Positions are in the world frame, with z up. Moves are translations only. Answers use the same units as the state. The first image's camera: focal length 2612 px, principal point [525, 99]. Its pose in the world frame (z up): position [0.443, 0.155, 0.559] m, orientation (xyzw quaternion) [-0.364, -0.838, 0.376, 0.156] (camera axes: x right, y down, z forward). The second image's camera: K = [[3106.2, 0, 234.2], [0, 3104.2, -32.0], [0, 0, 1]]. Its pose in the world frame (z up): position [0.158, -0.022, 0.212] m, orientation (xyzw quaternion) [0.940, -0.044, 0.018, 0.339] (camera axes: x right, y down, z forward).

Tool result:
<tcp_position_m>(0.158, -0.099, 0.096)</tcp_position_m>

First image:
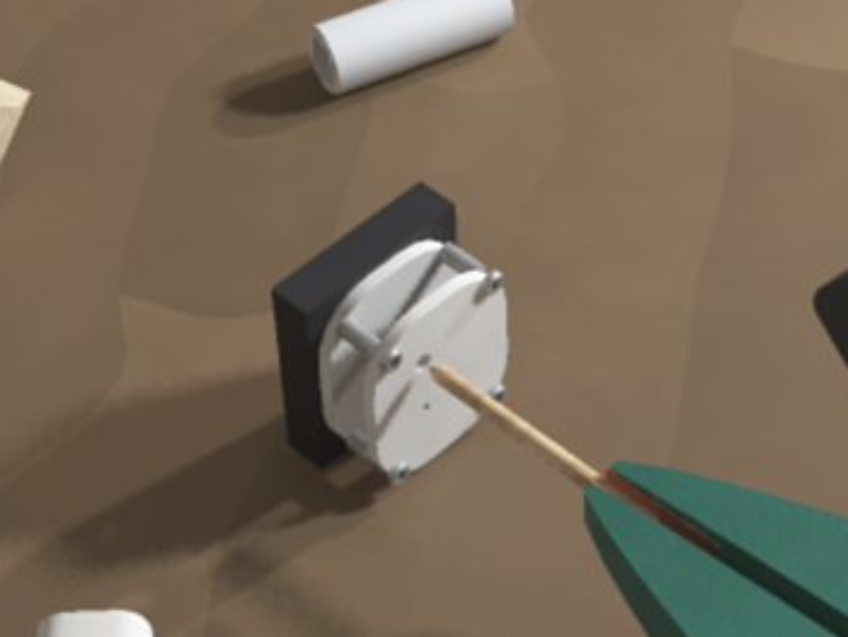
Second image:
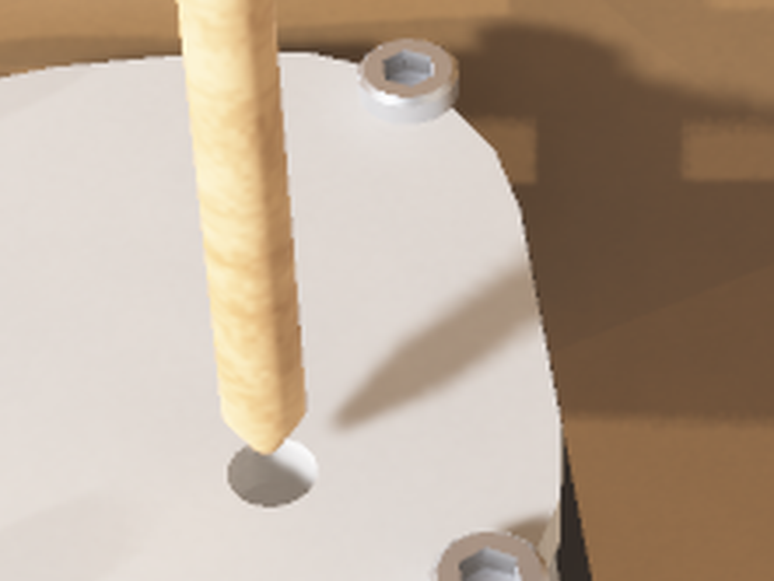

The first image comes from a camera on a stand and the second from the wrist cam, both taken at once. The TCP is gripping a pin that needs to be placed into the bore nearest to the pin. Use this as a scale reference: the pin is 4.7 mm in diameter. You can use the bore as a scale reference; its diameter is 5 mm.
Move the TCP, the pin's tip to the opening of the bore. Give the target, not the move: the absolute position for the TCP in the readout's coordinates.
(0.158, -0.102, 0.096)
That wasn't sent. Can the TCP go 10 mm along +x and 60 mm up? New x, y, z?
(0.168, -0.099, 0.156)
